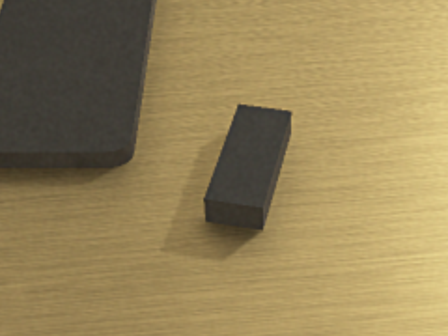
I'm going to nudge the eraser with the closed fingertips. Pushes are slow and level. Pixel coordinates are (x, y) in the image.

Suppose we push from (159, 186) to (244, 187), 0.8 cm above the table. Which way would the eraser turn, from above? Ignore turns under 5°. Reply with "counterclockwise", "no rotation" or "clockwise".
counterclockwise
